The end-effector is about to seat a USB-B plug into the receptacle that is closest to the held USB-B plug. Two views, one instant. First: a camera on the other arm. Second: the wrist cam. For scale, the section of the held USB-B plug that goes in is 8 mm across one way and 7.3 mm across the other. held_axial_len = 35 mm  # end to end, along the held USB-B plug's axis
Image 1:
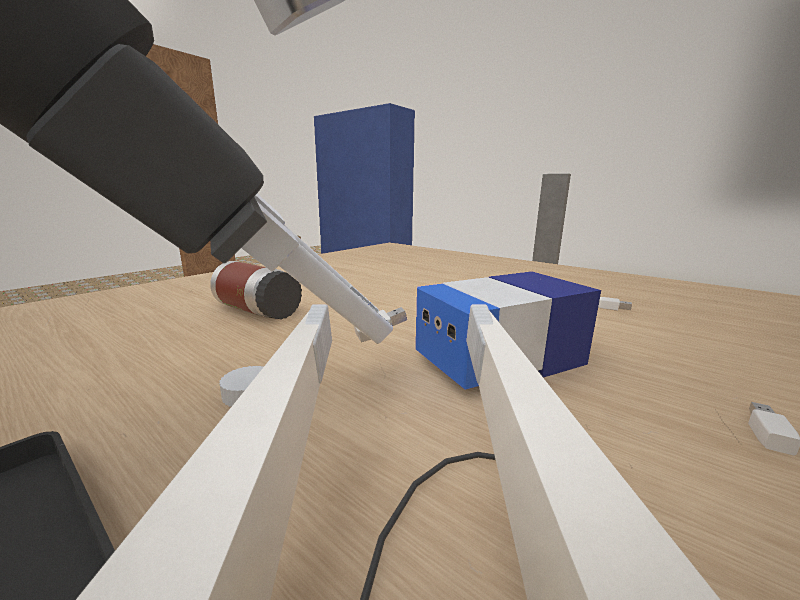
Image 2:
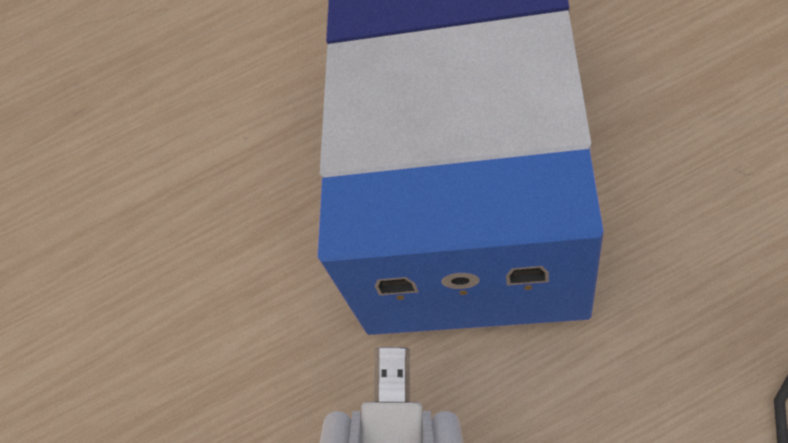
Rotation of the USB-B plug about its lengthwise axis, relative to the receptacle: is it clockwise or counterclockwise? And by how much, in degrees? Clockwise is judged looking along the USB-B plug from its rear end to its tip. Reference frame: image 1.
Clockwise, 11.1°
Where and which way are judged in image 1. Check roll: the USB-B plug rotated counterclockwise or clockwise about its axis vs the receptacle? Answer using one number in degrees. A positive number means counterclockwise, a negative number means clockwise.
-11.1
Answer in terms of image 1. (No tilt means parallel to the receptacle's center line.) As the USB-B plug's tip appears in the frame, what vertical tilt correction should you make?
Tip tilted down
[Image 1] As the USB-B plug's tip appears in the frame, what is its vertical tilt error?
Tip tilted up
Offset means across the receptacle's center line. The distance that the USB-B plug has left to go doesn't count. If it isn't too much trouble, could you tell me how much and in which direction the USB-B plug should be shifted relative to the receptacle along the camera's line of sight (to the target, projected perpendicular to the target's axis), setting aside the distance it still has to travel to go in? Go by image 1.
1.8 mm away from the camera
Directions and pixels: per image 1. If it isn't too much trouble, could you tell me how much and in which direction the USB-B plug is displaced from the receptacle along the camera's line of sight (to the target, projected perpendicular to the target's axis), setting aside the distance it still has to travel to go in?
1.8 mm toward the camera
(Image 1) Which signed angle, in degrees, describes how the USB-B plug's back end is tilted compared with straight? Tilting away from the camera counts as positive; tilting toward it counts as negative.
+9.5°
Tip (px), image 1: (404,313)
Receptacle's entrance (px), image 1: (425,315)
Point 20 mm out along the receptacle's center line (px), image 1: (400,319)
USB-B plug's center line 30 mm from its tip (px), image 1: (363,329)
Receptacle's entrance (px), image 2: (395,286)
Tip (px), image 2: (392,348)
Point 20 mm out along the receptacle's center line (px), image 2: (395,365)
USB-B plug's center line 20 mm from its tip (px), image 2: (391,439)
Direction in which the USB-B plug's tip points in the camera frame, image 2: [0.01, -0.97, 0.23]
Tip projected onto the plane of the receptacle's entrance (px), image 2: (392,278)
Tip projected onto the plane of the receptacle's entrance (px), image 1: (426,309)
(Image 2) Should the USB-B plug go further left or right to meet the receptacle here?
right
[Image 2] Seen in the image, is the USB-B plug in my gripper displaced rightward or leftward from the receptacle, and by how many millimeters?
Leftward, 0.7 mm
